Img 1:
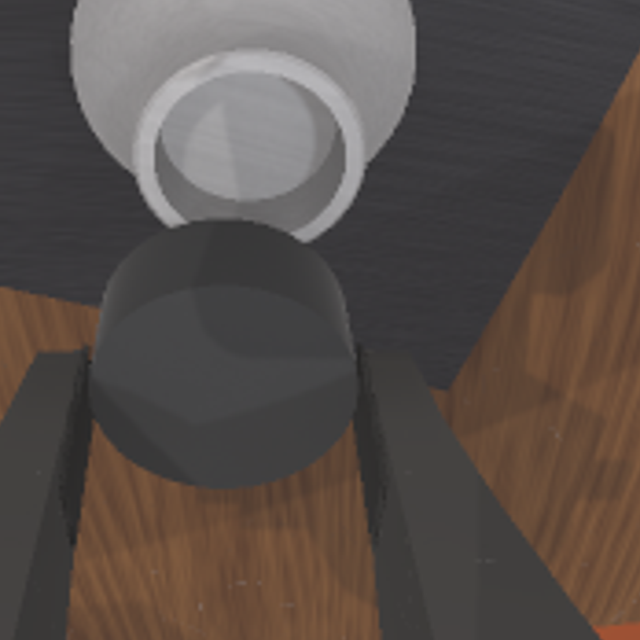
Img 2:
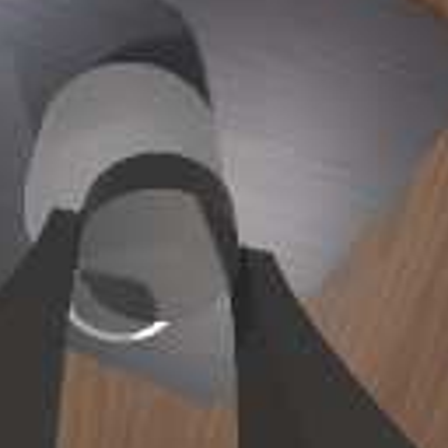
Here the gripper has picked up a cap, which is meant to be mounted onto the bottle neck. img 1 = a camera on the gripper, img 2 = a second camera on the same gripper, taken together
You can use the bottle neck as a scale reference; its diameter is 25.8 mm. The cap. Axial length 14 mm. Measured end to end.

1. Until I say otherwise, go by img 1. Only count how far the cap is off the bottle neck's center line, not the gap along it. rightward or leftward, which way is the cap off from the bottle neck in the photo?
leftward

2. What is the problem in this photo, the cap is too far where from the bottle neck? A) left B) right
A

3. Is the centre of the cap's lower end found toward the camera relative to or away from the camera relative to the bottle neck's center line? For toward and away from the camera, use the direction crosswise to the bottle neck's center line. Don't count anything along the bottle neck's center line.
away
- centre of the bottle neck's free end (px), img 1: (250,160)
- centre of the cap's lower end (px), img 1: (223,323)
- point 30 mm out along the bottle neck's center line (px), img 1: (259,324)
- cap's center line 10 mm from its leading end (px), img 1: (223,375)
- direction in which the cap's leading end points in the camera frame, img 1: [0.00, -0.70, 0.72]
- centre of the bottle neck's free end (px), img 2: (119,296)
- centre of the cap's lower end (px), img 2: (157,218)
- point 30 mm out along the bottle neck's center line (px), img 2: (113,396)
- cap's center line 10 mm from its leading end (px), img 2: (158,247)
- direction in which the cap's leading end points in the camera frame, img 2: [0.00, -0.51, 0.86]
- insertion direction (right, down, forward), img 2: [0.00, -0.51, 0.86]
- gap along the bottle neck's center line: 1.2 mm
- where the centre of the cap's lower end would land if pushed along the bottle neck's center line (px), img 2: (157,215)
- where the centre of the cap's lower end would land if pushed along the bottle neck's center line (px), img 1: (223,317)
